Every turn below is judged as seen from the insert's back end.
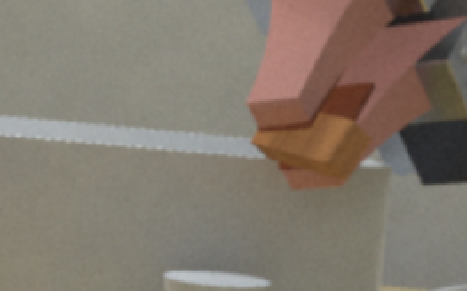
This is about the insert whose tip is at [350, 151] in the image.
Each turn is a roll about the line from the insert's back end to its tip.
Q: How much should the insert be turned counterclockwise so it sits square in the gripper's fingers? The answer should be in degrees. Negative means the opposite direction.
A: 17

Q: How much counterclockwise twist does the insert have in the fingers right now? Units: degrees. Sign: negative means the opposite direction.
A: -17
